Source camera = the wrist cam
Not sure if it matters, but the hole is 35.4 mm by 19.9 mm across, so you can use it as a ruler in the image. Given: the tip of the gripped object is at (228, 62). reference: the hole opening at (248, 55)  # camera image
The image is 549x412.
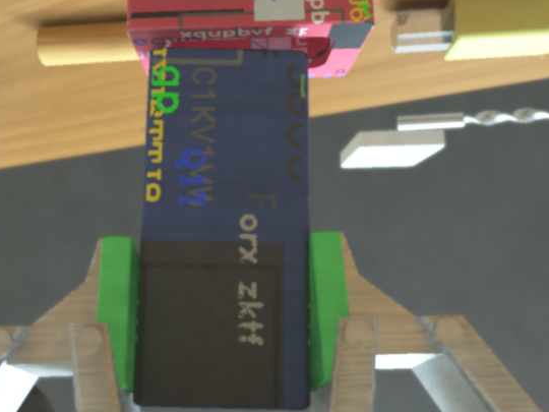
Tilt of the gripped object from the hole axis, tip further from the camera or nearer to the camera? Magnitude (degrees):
1° further

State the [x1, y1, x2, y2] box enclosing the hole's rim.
[162, 35, 338, 73]

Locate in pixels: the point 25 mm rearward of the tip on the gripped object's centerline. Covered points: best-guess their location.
(226, 180)

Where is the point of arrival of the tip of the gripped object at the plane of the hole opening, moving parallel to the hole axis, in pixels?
(228, 48)

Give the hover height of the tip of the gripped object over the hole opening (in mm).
2.9

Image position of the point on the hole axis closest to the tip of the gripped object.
(249, 68)

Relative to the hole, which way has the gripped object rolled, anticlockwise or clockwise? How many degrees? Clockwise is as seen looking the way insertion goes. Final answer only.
1° clockwise

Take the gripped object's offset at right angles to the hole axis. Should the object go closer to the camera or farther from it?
Farther

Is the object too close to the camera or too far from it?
Too close

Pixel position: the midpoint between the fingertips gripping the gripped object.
(221, 250)

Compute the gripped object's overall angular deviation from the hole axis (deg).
3
